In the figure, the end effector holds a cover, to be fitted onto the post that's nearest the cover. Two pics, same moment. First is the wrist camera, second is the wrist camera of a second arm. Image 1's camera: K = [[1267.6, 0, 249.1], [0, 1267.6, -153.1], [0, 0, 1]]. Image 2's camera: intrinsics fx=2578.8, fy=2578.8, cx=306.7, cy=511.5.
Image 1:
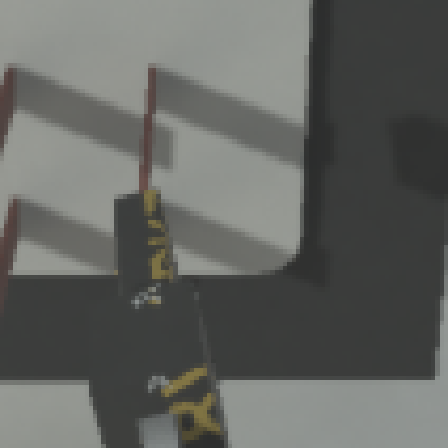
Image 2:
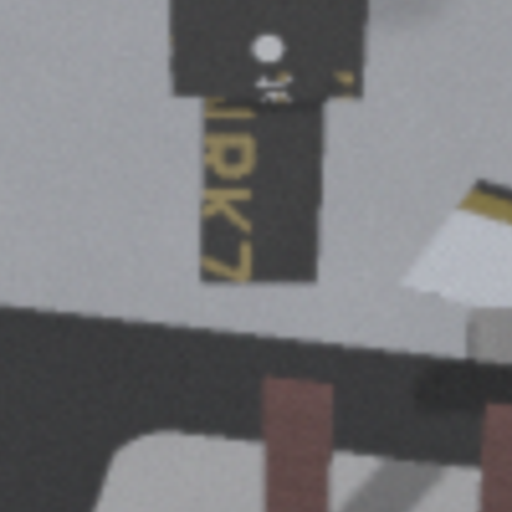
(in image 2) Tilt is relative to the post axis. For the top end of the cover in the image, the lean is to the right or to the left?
right
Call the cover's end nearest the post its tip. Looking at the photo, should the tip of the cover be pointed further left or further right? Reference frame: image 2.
It should be pointed further right.
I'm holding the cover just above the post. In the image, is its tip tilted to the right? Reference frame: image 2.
No
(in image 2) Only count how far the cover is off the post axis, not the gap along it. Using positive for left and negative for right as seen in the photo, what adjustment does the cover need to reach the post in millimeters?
-4.5 mm
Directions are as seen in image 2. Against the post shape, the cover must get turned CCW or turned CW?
CW
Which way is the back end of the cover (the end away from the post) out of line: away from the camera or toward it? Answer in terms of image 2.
Away from the camera
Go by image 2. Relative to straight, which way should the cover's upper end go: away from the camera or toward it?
Its upper end should go toward the camera.
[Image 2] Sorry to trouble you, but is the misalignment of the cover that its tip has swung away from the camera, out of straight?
No
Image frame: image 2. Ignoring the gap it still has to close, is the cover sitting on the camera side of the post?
No
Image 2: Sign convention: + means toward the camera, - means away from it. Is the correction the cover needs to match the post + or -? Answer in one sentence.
The correction is +.
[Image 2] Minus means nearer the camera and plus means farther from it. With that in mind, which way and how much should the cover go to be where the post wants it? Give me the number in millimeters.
-1.7 mm
